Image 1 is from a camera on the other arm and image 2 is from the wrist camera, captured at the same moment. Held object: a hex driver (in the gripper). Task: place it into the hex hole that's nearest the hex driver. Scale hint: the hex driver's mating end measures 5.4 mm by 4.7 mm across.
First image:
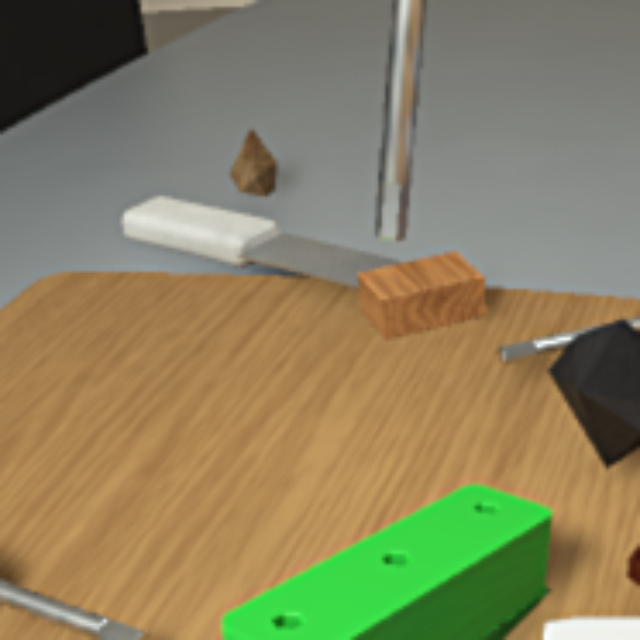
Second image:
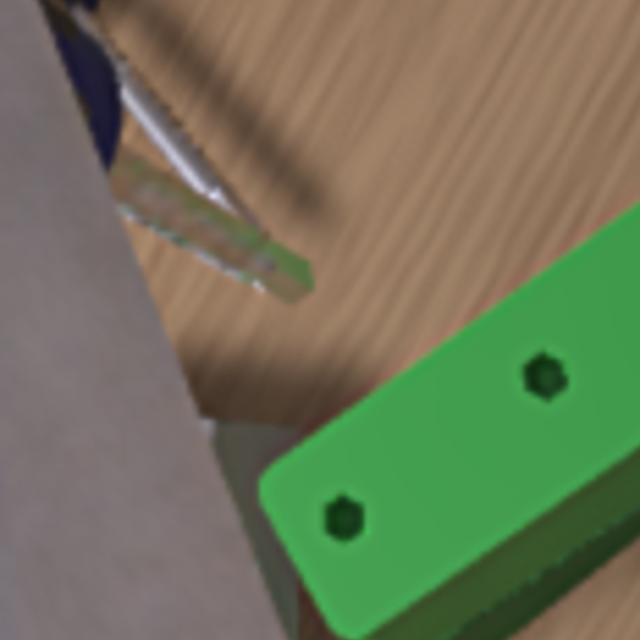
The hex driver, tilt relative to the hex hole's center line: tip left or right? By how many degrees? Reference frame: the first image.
Left, 1 degree
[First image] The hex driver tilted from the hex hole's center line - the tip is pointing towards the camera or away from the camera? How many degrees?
0 degrees
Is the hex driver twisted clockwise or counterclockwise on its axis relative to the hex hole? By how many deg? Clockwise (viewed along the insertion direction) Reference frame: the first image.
Unclear from this view: somewhere between 22 degrees clockwise and 6 degrees counterclockwise. I'd look again from closer, or from another side.
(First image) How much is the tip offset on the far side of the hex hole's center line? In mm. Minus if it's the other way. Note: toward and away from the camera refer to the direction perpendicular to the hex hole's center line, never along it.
-4.3
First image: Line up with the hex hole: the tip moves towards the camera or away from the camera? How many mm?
Away, 4.3 mm
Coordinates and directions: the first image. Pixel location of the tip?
(390, 238)
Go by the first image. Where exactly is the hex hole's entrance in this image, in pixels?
(396, 558)
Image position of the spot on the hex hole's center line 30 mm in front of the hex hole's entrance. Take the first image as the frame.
(402, 412)
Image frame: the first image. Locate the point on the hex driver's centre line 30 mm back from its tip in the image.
(404, 63)
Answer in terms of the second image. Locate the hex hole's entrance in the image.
(545, 375)
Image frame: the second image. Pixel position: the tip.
(292, 279)
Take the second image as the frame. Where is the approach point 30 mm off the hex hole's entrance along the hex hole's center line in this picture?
(456, 321)
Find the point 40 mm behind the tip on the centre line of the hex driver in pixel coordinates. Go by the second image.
(114, 173)
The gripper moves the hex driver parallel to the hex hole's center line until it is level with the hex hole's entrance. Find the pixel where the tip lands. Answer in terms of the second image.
(506, 399)
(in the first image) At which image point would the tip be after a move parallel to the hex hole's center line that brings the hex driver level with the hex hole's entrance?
(377, 568)
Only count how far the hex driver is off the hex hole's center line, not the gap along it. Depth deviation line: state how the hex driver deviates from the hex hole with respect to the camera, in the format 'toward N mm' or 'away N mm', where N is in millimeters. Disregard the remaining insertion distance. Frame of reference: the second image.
away 2.8 mm
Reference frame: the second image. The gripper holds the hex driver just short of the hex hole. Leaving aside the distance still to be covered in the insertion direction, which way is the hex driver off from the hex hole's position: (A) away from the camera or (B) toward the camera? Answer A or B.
A
